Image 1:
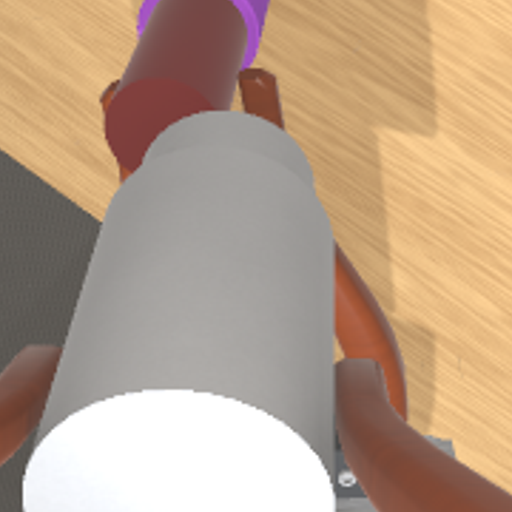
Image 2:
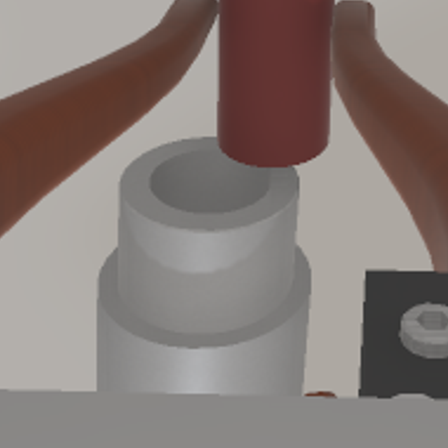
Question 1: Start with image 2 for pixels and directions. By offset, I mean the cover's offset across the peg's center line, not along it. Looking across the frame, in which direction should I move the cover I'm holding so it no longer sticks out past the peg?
To the right.
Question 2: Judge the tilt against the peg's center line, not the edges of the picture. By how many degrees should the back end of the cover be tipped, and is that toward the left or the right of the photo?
2°, toward the right.
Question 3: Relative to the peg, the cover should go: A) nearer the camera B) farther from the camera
B
